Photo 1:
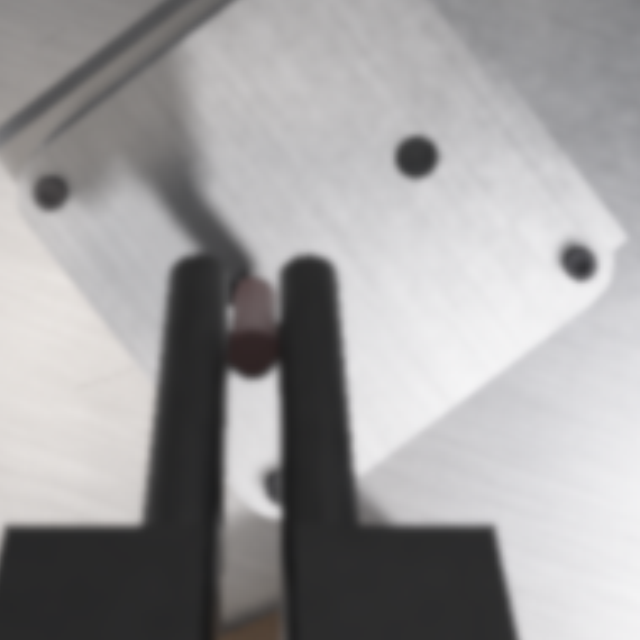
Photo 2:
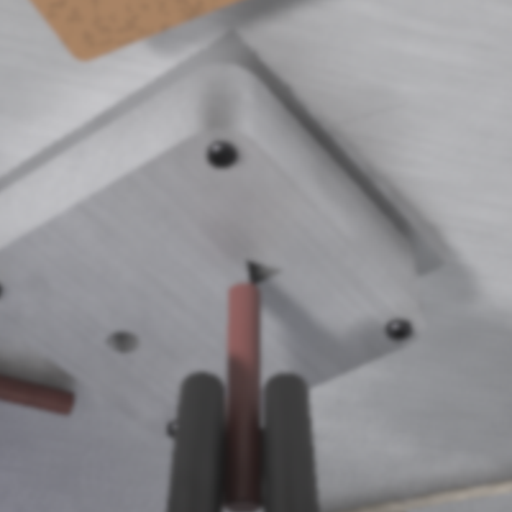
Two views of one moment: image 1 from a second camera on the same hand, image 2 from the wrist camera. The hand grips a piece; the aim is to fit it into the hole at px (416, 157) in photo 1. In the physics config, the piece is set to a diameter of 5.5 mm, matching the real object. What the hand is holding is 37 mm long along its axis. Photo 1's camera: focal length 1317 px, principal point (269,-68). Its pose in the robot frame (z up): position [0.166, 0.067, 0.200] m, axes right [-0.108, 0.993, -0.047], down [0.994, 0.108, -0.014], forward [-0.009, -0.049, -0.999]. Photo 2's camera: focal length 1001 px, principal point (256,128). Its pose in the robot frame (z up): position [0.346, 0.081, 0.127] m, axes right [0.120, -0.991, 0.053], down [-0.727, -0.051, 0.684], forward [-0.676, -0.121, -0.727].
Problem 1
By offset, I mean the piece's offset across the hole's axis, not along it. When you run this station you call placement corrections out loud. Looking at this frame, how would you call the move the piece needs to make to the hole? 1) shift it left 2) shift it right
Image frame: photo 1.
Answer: 2

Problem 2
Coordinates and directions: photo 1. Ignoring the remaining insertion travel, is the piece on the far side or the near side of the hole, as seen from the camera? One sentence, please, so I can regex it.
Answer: It is on the far side.

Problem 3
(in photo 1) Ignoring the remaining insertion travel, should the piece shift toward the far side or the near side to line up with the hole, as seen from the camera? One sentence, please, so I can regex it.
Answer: It should shift toward the near side.

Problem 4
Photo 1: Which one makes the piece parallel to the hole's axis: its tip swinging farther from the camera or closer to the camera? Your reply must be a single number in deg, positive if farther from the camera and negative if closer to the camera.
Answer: -9
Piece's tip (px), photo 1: (255,297)
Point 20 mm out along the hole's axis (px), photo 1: (436,194)
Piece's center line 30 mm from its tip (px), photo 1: (253,342)
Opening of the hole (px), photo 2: (123,342)
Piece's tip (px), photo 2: (244,290)
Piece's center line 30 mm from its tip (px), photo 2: (243,464)
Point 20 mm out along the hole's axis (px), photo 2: (111,438)
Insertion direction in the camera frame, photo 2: [0.00, -0.63, 0.77]
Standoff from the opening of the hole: 3.5 mm
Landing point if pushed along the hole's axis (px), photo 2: (244,275)
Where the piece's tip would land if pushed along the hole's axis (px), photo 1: (255,288)

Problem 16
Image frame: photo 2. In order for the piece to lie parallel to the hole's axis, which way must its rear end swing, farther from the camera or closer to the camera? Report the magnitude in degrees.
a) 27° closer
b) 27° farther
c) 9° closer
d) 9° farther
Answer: c

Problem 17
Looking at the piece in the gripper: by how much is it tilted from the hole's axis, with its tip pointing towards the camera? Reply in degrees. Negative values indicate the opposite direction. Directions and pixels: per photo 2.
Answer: +9
